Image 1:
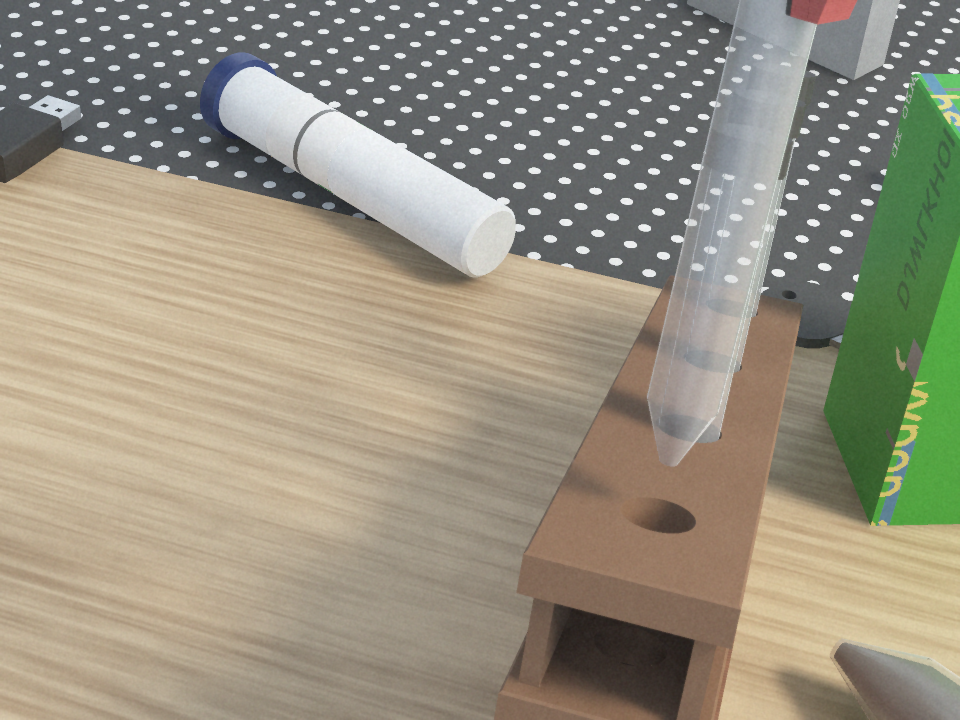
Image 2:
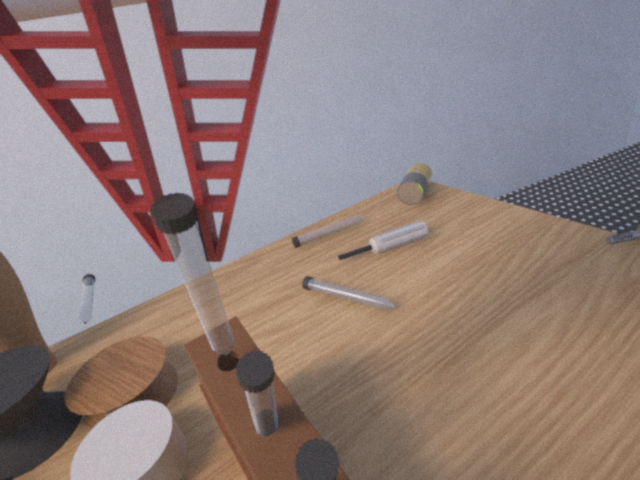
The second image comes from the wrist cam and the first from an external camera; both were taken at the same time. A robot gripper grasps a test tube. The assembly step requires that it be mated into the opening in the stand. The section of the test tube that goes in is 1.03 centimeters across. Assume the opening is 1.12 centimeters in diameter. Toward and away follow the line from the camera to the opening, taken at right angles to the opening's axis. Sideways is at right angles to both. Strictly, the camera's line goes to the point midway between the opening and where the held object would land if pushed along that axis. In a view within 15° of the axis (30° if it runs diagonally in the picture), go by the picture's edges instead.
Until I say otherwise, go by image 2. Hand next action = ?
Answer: It's lined up and straight, so slide it straight in.

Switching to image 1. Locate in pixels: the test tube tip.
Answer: (668,462)

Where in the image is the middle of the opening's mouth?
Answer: (658,515)

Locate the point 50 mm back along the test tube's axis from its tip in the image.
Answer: (750,124)

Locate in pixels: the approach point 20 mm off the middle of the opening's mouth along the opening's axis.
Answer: (684,389)

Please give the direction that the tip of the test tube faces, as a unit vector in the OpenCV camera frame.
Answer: [-0.17, 0.92, 0.36]

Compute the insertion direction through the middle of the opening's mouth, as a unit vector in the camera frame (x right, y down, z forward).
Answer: [-0.15, 0.92, 0.36]

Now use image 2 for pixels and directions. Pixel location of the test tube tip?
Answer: (226,352)

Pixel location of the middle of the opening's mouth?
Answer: (228,360)

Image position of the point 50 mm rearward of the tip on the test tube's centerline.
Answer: (202,288)

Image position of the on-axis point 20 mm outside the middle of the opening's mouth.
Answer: (221,339)

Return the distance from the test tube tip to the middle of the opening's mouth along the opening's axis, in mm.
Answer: 8.4 mm

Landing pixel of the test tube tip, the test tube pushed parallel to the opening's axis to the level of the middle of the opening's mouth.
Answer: (229,361)

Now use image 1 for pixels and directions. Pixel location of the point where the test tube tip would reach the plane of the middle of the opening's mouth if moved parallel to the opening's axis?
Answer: (657,513)
